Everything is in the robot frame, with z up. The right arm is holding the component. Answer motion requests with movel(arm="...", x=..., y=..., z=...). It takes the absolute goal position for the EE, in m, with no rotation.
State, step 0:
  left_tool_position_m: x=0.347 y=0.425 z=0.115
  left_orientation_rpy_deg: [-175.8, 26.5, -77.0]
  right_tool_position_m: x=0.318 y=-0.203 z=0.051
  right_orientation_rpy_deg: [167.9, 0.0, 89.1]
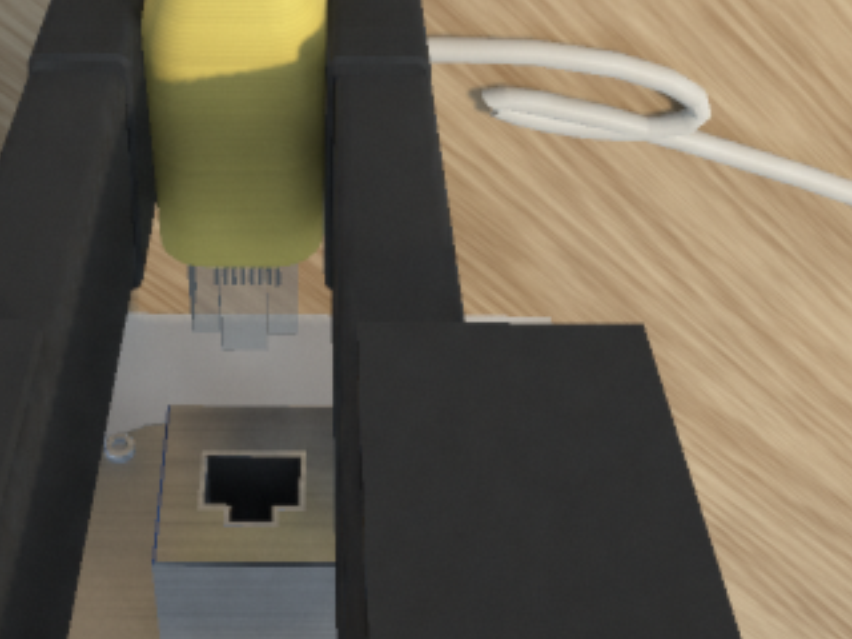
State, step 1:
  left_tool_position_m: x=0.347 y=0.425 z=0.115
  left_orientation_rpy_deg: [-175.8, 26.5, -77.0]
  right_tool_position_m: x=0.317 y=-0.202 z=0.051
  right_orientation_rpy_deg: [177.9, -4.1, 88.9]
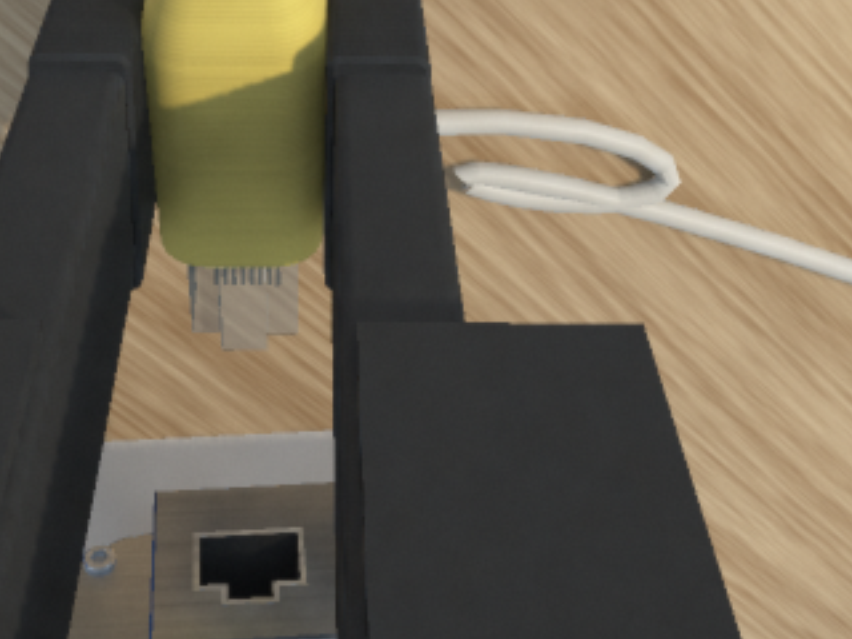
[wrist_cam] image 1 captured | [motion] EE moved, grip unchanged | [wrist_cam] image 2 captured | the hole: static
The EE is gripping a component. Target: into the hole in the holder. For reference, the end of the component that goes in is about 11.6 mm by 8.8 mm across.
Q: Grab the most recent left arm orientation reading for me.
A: [-175.8, 26.5, -77.0]

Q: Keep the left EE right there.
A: movel(arm="left", x=0.347, y=0.425, z=0.115)
